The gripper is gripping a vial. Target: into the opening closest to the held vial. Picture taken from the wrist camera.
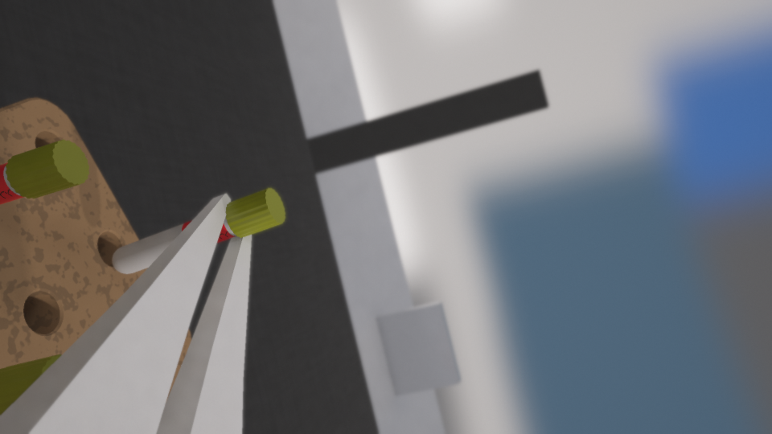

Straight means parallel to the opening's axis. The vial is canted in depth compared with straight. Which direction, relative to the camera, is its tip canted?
Away from the camera

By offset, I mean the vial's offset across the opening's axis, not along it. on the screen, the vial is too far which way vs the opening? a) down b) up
a

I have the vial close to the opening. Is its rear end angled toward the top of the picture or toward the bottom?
Top

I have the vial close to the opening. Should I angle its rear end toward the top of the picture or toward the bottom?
Bottom

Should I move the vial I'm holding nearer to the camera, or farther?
I should move it farther.
